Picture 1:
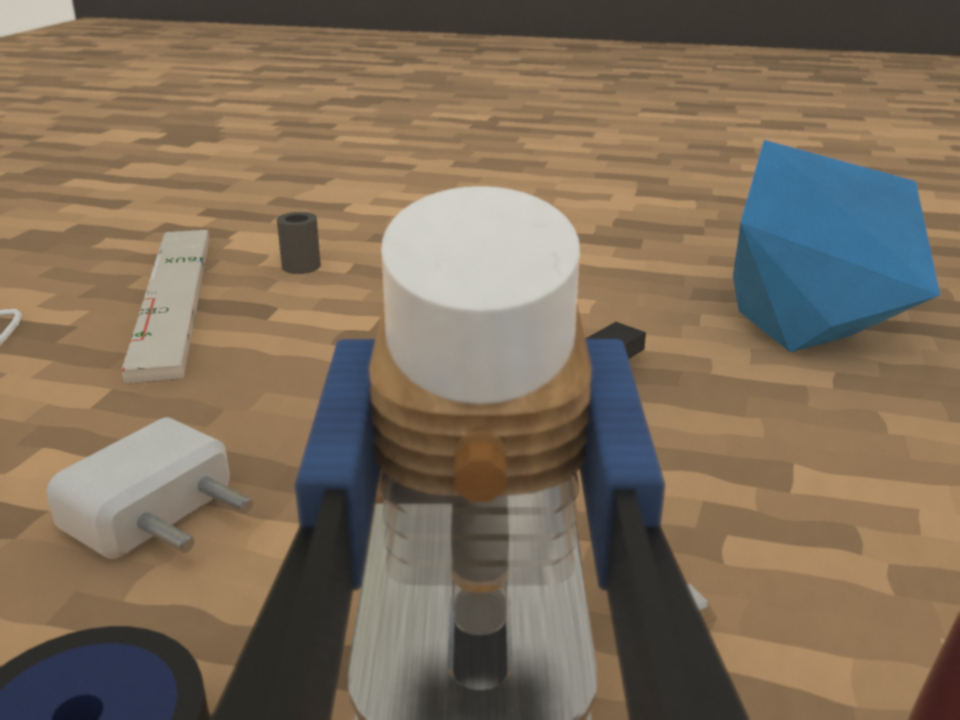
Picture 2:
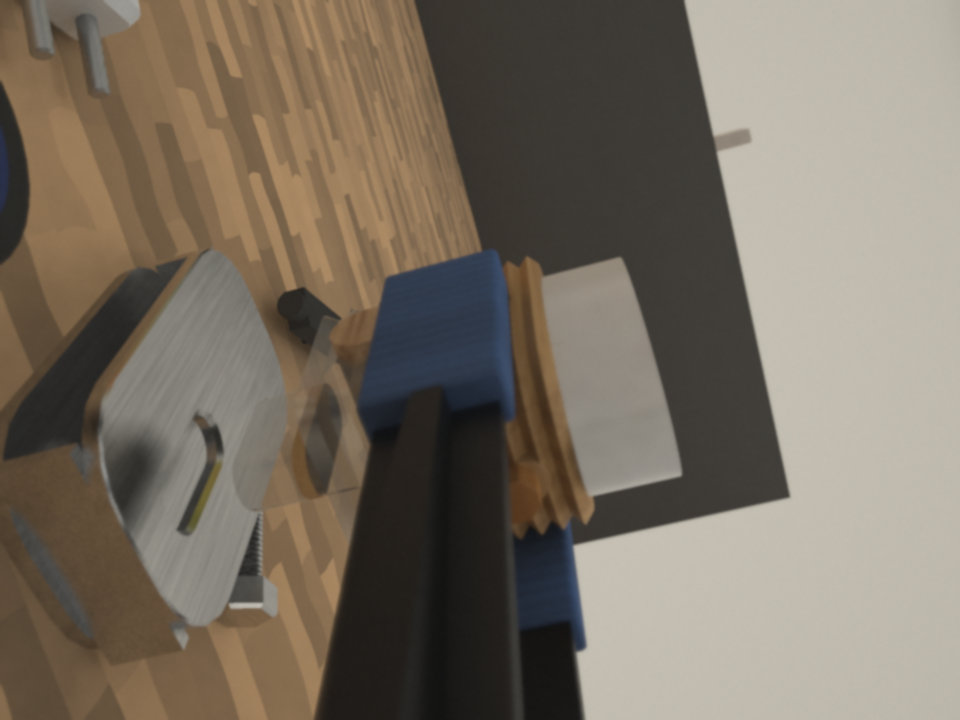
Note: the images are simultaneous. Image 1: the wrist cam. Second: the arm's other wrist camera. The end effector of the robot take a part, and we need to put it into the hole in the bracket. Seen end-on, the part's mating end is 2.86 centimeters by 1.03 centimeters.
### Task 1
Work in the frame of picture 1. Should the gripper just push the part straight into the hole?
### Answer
Yes. It's lined up and straight, so guide it straight in.
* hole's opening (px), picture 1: [480, 629]
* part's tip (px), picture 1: [479, 584]
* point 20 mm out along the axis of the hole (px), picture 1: [480, 550]
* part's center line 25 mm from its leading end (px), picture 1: [480, 478]
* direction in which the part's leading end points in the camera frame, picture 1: [0.00, 0.88, 0.47]
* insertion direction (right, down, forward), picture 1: [0.00, 0.88, 0.47]
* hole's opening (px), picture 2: [195, 468]
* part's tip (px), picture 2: [256, 453]
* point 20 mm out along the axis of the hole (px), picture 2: [299, 443]
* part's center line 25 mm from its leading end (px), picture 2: [388, 421]
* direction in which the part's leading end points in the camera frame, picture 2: [-0.96, 0.24, 0.13]
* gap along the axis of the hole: 11.8 mm
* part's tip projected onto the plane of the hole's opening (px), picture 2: [195, 468]
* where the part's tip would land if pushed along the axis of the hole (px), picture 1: [479, 629]

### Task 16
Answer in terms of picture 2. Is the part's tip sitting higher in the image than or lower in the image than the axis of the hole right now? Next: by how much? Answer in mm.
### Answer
0.1 mm higher

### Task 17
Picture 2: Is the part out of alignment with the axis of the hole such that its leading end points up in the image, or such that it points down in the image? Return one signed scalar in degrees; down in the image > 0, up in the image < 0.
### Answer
0
